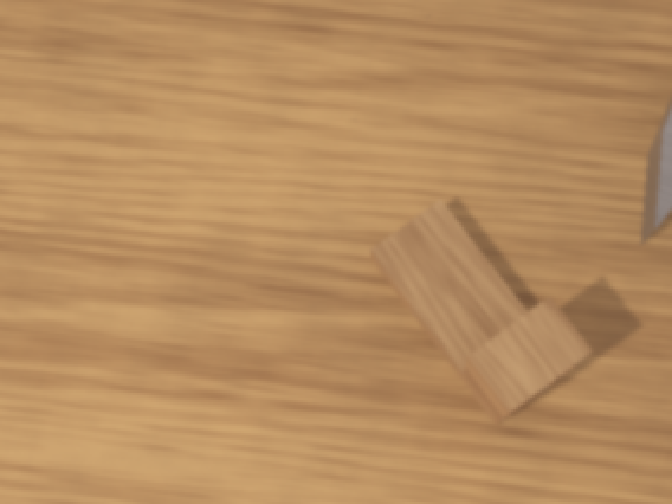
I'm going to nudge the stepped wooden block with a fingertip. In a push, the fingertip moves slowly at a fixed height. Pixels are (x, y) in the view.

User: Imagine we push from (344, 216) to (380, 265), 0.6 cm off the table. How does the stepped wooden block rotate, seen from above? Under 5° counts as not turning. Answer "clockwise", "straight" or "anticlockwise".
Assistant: straight
